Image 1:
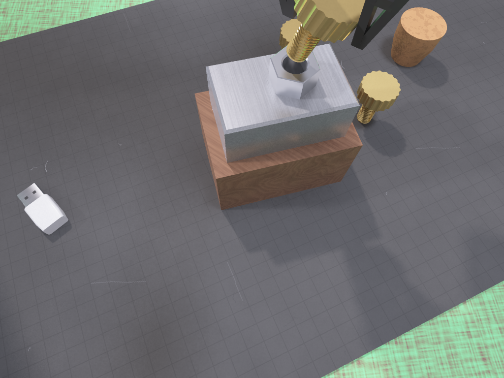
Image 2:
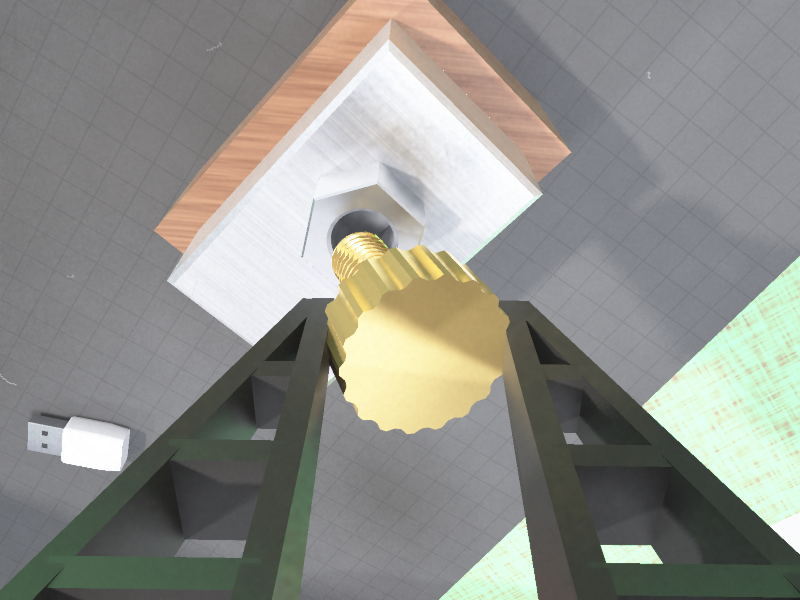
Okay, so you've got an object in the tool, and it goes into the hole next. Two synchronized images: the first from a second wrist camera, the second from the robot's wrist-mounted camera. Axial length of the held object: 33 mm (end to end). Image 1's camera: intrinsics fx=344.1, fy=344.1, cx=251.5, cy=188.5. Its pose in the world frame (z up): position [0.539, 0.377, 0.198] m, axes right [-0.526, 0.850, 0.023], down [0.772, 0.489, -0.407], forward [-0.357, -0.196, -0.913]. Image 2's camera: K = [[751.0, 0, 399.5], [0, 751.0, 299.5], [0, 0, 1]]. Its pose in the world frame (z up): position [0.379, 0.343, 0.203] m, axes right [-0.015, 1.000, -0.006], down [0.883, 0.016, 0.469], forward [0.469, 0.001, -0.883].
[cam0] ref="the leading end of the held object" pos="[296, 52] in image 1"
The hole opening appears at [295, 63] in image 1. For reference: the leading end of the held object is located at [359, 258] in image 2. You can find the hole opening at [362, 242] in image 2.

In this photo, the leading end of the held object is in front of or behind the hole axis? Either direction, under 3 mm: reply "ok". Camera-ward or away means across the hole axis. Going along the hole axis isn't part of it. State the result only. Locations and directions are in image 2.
ok

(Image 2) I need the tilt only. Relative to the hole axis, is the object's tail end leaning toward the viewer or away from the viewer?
toward

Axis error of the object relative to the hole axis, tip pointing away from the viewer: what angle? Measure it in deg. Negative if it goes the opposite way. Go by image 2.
3
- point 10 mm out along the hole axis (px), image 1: [298, 45]
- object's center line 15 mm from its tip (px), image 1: [313, 29]
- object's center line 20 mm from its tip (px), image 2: [396, 312]
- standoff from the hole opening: 0.006 m
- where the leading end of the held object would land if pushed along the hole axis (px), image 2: [360, 243]
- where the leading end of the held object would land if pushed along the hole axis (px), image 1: [294, 63]
